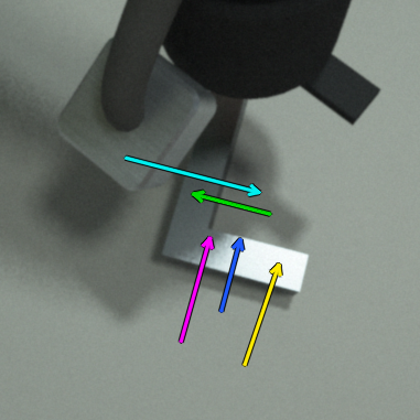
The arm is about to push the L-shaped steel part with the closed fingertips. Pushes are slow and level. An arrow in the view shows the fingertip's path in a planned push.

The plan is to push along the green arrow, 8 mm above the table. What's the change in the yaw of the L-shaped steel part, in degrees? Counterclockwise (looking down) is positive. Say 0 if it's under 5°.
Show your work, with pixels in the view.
The push goes from [269, 213] to [193, 194].
In the view, it goes mostly left.
The center of mass is at [222, 198].
The push's line passes through the center of mass.
Pushing left, through the center of mass, slides it with almost no turn.
Answer: 0
